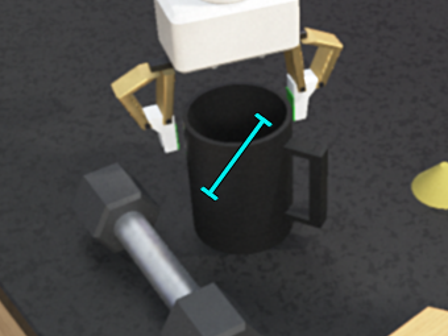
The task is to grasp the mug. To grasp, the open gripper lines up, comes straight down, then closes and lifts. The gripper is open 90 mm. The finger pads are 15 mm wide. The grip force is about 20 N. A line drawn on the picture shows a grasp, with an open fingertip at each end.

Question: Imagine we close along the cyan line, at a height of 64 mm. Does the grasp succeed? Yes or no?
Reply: Yes
